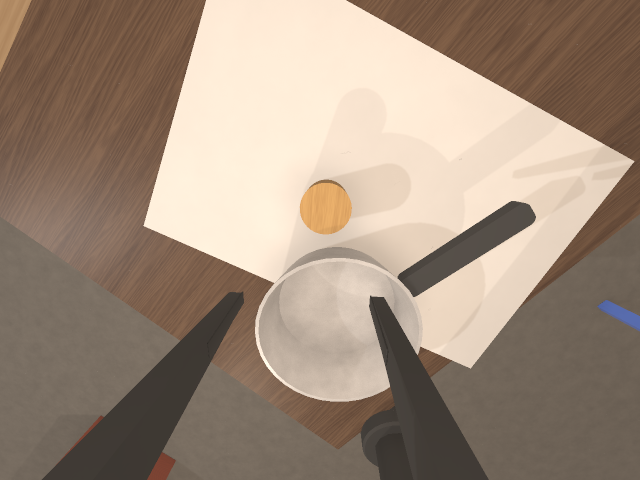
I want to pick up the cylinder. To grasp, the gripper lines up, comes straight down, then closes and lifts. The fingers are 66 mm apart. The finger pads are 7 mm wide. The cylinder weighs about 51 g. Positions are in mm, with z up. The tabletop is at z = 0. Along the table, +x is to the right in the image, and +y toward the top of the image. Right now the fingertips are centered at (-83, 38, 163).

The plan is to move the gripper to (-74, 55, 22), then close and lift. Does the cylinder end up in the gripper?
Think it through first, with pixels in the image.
Open fingertips: (294, 215) and (358, 216)
Their height above the table: 22 mm
Way in: clear.
The fingers overlap it by 26 mm from their tips.
Width at the pads: 44 mm
Once gripped, the pads press on it about 15° from head-on.
Weight: about 51 g
Center of mass: (325, 205), 11 mm horizontally from the middle of where it's gripped
The pads can hold that.
Answer: Yes.
